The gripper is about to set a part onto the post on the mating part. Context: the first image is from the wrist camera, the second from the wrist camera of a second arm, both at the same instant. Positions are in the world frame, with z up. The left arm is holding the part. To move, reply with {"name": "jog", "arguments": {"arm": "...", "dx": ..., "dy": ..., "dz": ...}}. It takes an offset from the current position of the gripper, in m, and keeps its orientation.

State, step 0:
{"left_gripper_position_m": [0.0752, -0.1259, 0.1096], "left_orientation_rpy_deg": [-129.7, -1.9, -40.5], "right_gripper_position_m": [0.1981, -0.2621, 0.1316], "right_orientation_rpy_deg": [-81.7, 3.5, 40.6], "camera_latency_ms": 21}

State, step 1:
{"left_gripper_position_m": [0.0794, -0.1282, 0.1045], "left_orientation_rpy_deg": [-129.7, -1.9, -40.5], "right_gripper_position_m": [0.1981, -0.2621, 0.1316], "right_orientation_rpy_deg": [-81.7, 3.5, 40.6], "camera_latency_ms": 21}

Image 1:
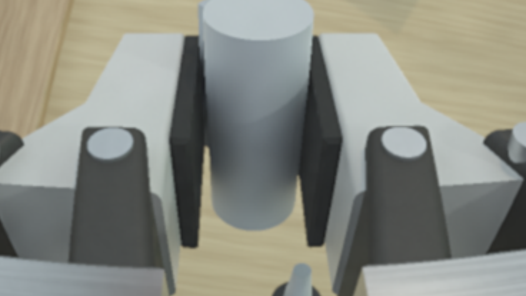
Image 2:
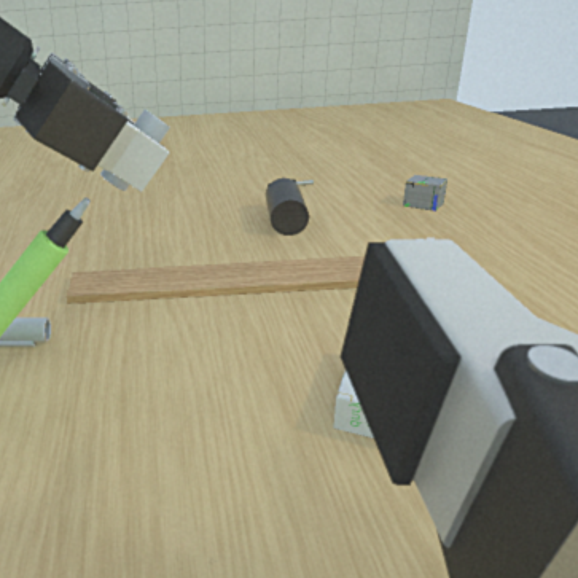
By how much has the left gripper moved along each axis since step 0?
[0.0042, -0.0023, -0.0051]

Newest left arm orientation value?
[-129.7, -1.9, -40.5]
